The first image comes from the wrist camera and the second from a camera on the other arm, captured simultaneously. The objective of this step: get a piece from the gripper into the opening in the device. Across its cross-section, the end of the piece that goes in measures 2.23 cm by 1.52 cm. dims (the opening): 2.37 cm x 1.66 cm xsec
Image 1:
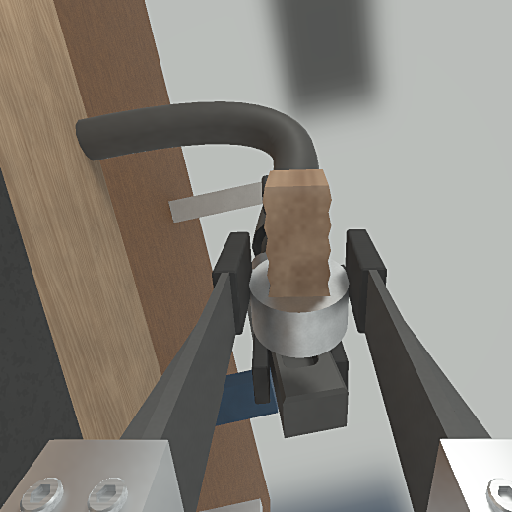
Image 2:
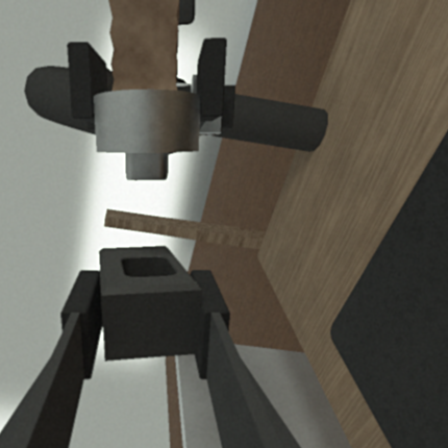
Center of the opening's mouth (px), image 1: [297, 349]
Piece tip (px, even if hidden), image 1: [300, 337]
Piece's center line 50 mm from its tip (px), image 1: [297, 221]
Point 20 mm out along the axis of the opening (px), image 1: [296, 316]
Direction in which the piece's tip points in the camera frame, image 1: [0.03, 0.92, 0.38]
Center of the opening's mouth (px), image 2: [147, 265]
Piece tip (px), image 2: [147, 178]
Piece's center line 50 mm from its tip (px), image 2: [147, 23]
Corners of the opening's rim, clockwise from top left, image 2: [120, 257], [165, 255], [179, 274], [125, 277]
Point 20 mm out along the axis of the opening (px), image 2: [147, 205]
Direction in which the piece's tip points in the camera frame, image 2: [0.01, 0.94, 0.33]
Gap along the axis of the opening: 27 mm
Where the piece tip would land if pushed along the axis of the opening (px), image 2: [148, 248]
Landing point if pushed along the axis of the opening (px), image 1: [301, 387]

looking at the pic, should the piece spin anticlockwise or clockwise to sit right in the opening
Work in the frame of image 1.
anticlockwise

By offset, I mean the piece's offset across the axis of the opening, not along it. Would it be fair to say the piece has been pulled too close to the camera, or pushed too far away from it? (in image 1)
pulled

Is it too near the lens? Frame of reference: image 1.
Yes

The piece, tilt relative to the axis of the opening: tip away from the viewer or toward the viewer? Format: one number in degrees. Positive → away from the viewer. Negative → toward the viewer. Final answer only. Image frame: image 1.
-1

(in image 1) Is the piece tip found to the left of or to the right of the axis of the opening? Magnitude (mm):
Right, 1 mm

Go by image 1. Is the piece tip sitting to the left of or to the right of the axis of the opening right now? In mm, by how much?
Right, 1 mm

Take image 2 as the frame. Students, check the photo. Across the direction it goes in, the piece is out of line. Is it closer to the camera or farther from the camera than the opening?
Farther

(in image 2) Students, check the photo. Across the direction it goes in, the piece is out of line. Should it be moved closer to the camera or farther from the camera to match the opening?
Closer

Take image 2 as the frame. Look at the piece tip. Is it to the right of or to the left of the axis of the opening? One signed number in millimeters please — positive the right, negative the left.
0
